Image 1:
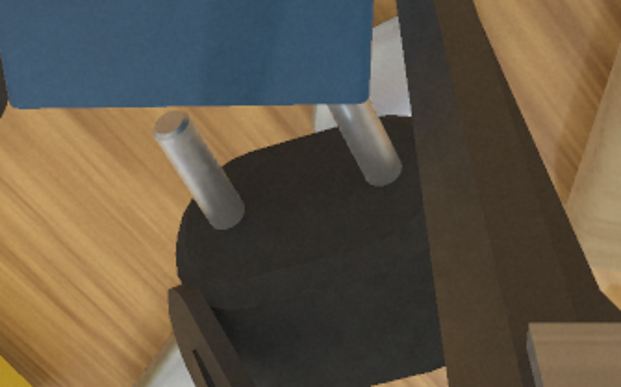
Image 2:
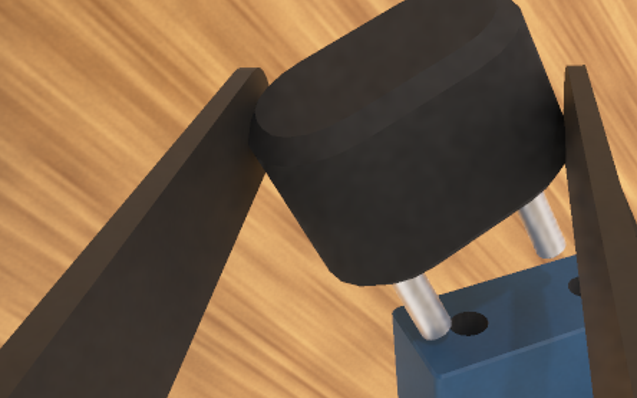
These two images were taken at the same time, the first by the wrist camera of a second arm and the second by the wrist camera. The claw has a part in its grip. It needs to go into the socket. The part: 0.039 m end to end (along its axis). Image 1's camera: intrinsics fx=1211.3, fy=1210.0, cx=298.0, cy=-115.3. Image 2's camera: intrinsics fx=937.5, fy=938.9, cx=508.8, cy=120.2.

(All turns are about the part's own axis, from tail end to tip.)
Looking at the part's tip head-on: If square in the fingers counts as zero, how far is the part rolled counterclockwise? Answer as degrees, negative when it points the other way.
-29.5
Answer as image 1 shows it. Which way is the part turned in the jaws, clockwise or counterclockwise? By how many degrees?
29.5° clockwise
